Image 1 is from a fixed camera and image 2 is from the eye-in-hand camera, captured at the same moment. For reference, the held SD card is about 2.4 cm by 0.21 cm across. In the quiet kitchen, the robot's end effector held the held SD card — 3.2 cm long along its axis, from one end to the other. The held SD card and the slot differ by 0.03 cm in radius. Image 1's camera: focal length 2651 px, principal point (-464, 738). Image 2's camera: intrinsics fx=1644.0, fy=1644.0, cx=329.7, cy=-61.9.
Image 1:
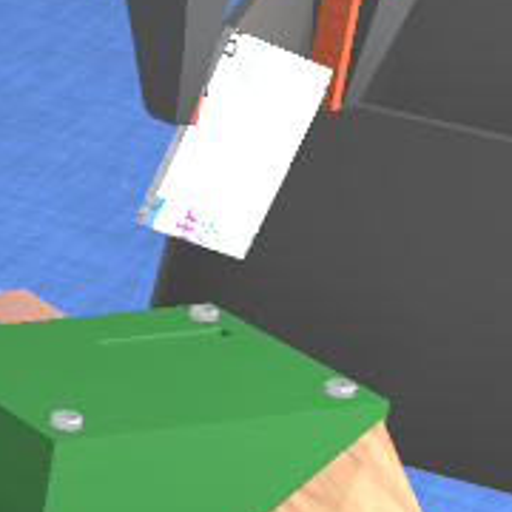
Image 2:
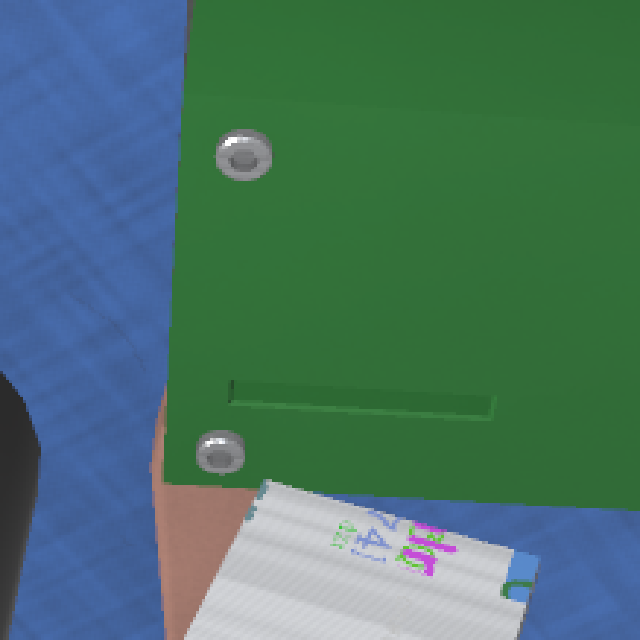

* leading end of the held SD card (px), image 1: (189, 241)
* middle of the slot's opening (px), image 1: (165, 337)
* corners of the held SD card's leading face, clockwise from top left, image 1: (133, 221), (234, 256), (243, 260), (142, 225)
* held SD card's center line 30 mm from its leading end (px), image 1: (275, 61)
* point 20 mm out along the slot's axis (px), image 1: (186, 219)
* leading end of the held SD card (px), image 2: (399, 524)
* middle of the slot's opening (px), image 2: (362, 401)
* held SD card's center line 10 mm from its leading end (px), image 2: (361, 618)
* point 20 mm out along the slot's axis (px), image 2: (367, 578)
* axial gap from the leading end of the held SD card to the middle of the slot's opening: 18.0 mm
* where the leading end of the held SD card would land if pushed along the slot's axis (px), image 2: (391, 368)
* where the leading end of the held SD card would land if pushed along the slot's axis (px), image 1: (169, 348)

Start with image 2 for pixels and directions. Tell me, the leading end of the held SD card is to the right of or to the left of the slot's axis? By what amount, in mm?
right, 2.8 mm

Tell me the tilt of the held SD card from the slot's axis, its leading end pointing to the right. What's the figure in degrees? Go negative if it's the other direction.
19

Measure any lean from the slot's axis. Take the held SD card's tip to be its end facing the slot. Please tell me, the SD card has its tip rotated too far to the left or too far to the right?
Too far to the right.

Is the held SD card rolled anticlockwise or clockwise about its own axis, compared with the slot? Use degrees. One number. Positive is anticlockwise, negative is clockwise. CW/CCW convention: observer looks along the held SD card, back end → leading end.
4

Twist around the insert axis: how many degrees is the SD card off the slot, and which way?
4°, counterclockwise

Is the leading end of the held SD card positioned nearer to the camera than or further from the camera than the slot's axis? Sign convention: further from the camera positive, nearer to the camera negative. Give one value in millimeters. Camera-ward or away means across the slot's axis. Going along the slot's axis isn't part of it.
-4.1

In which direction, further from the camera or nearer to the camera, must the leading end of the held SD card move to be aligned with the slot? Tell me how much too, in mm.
further, 4.1 mm

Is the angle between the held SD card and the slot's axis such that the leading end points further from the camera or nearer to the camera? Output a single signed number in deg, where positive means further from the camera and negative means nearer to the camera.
3

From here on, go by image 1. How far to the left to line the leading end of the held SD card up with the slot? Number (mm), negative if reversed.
1.0

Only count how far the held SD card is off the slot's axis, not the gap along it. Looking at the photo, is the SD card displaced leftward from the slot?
No

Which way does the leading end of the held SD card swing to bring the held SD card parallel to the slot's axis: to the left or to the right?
right

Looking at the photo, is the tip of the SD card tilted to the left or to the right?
To the left.

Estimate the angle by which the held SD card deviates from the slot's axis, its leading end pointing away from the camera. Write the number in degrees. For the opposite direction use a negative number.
-12
